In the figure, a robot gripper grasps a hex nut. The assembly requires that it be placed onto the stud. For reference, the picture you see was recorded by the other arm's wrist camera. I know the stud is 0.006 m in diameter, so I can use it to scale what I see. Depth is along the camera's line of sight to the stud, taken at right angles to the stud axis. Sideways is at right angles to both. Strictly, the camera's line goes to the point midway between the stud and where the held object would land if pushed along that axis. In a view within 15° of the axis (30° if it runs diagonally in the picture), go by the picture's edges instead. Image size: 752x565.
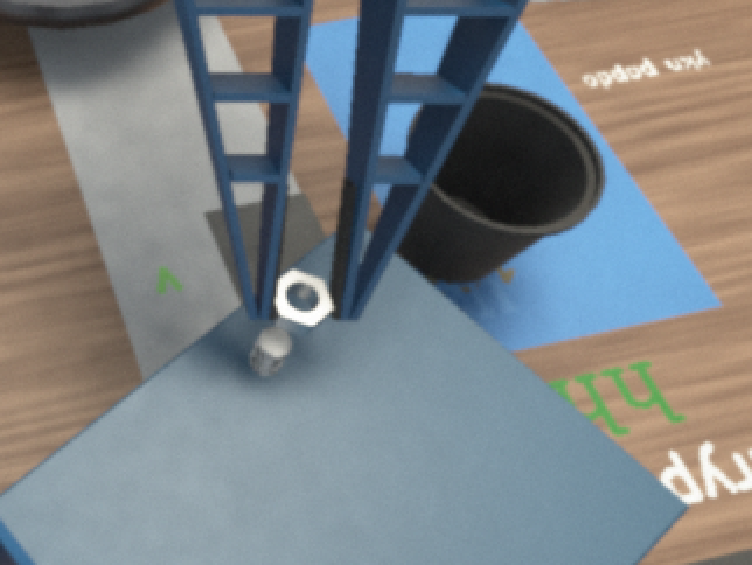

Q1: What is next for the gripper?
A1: Shift the hex nut 6.0 mm to the near side. Then push it straight on.
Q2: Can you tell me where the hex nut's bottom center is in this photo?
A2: (294,309)
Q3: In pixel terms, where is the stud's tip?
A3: (275,341)
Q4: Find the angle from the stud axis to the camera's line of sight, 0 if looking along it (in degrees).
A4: 28°
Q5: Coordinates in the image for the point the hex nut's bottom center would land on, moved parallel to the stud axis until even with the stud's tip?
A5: (290,316)
